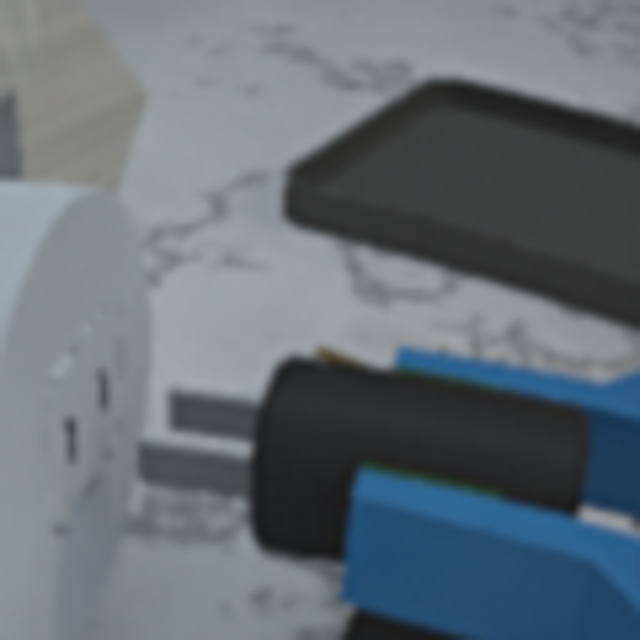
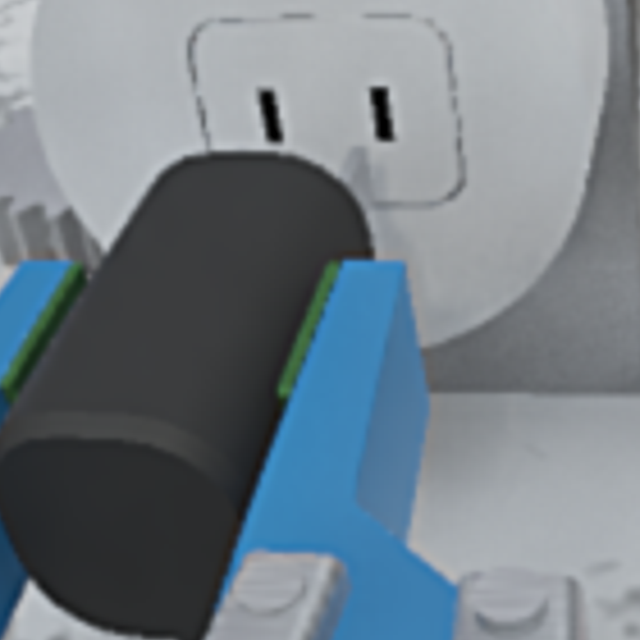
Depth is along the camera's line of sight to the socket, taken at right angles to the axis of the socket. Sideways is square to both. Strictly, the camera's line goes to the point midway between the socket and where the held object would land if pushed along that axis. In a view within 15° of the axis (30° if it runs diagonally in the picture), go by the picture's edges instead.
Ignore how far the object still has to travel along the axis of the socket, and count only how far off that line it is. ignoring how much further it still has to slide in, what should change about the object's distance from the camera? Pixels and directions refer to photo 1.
make it closer
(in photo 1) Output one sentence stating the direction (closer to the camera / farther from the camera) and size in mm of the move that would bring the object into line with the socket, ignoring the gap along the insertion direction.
Move it 0.9 mm closer to the camera.
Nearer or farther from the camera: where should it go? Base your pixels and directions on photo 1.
nearer
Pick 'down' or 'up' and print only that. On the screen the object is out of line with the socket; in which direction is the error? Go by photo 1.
down
